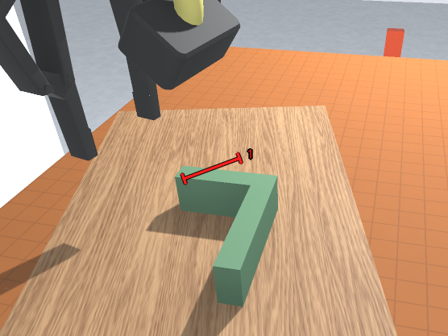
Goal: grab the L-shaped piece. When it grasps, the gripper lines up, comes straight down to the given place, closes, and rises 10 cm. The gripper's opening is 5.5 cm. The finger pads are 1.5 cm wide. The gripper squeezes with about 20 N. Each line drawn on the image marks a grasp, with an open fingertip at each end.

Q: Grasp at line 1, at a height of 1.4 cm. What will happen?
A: The fingers miss it, and close on air.
